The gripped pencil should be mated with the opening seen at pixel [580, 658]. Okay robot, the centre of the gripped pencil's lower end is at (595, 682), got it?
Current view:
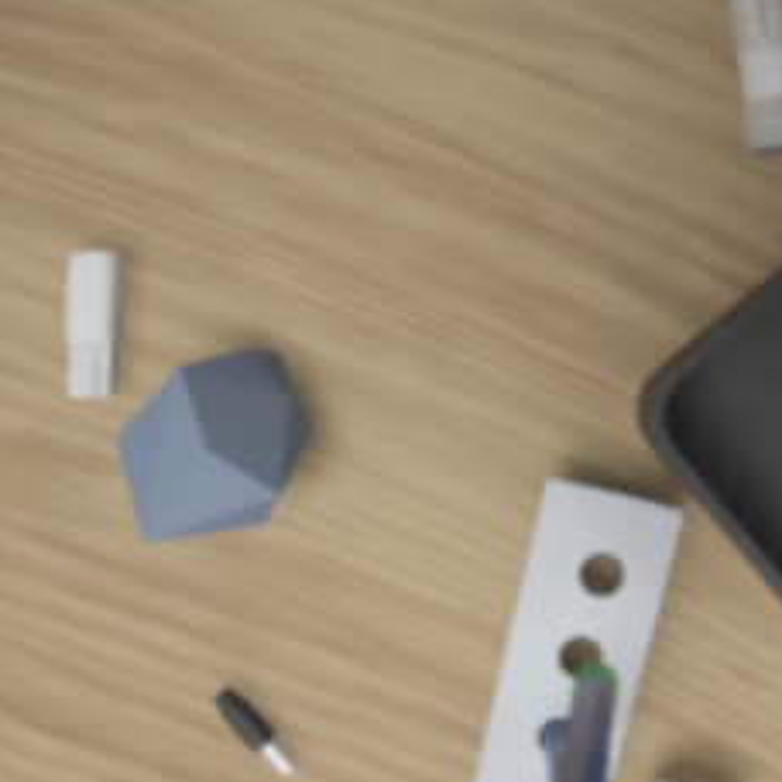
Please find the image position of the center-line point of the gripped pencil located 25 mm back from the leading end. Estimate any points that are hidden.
(590, 713)
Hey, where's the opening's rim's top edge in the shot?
(580, 635)
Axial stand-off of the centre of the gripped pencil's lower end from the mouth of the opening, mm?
Can't tell exactly from nearly end-on: roughly 46 to 79 mm. A side view would help.
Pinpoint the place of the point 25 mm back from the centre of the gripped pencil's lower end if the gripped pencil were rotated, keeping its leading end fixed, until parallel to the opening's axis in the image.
(604, 715)
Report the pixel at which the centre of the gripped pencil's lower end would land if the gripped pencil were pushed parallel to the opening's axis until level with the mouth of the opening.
(578, 616)
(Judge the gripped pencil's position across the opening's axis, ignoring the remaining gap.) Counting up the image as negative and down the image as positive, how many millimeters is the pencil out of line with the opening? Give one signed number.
-11 mm
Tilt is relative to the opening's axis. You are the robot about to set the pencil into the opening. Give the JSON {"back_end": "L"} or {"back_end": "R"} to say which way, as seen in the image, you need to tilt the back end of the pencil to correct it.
{"back_end": "R"}
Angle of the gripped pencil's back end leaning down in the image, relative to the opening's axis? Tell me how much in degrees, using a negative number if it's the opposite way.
-1
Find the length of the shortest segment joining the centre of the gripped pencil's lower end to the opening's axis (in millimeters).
11
